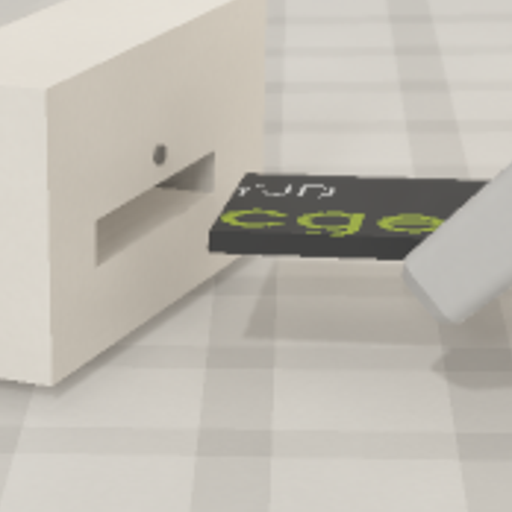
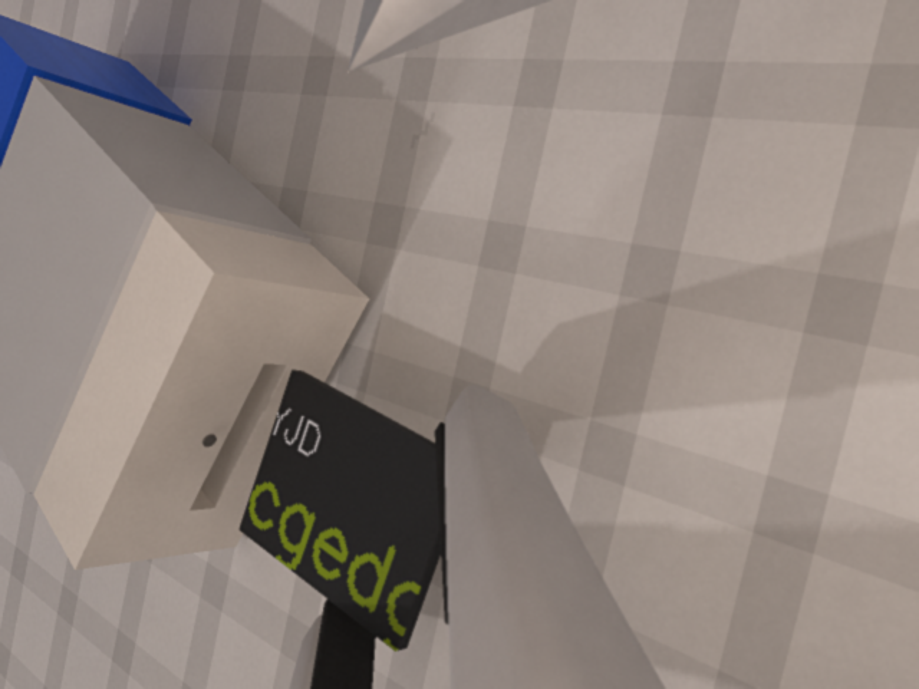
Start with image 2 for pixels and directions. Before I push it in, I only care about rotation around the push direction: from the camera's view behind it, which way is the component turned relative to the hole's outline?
Clockwise
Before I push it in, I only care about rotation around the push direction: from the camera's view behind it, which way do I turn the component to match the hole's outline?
Counterclockwise
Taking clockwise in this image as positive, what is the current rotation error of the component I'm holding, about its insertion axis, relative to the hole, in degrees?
+3°
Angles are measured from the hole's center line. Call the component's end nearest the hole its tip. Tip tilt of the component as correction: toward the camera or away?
As correction, the tip should be tilted 9° toward the camera.
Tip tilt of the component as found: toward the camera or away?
As found, the tip is tilted 9° away from the camera.
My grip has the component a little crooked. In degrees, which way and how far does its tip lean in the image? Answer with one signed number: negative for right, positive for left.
12°
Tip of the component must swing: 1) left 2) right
2
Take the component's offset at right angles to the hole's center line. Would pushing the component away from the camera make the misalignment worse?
No
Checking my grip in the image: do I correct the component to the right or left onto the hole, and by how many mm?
Left, 2 mm
